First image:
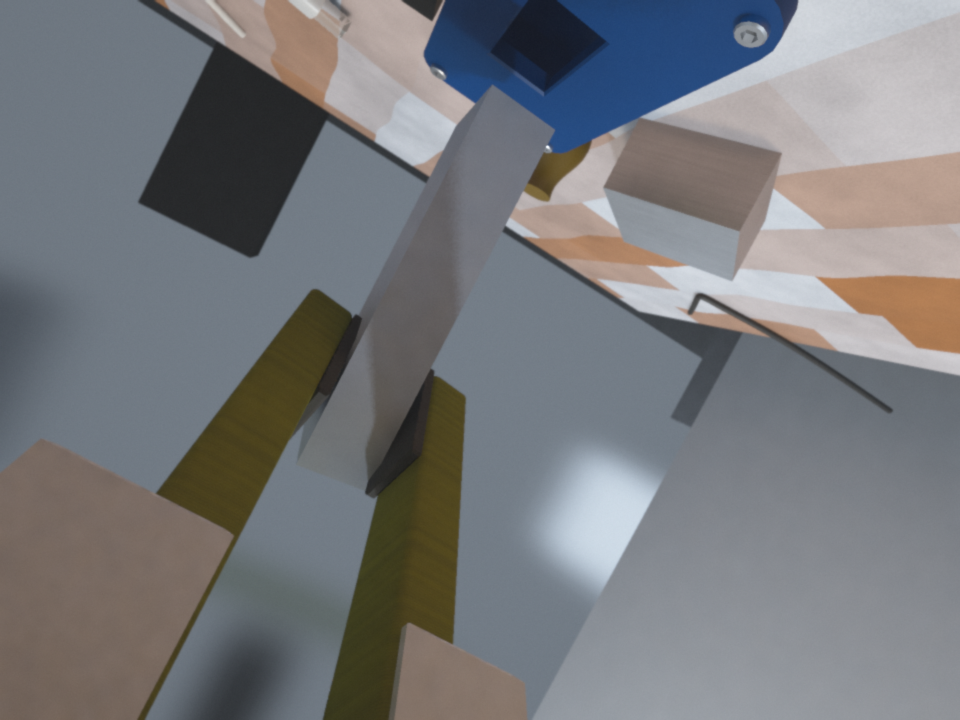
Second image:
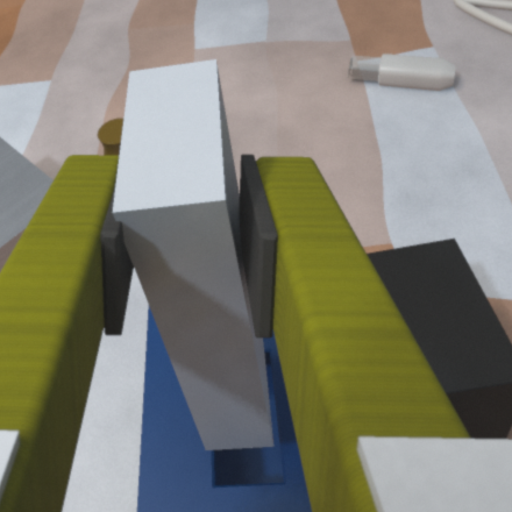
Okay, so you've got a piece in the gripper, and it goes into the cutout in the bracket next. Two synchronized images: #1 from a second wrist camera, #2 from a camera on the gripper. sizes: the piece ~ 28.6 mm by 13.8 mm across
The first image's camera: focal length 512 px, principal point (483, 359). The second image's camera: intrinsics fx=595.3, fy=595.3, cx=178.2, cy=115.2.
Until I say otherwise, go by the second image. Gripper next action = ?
It's lined up and straight, so guide it straight in.
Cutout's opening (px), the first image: (540, 49)
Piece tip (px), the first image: (500, 127)
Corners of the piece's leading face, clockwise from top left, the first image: (492, 84), (555, 129), (506, 159), (455, 125)
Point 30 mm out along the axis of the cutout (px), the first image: (472, 181)
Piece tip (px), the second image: (235, 378)
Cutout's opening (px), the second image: (243, 412)
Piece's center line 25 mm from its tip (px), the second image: (220, 318)
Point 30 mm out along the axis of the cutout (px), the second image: (228, 351)
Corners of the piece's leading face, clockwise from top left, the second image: (203, 321), (260, 316), (273, 446), (205, 450)
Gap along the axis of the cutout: 18 mm
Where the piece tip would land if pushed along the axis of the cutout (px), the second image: (244, 412)
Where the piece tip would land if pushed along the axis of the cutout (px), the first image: (540, 49)
